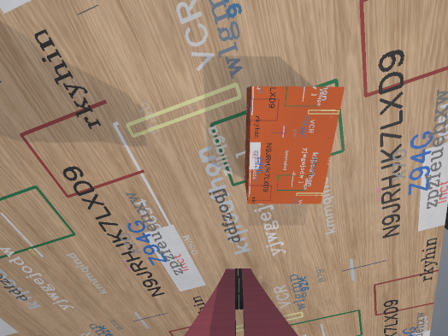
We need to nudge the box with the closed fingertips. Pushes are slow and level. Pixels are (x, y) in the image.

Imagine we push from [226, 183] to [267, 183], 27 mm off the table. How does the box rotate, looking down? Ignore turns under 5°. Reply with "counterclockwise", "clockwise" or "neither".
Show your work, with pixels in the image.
In the image, it goes mostly right.
The center of mass is at [282, 143].
The push's line passes below the center of mass.
Pushing right, below the center of mass, turns it counterclockwise.
Answer: counterclockwise
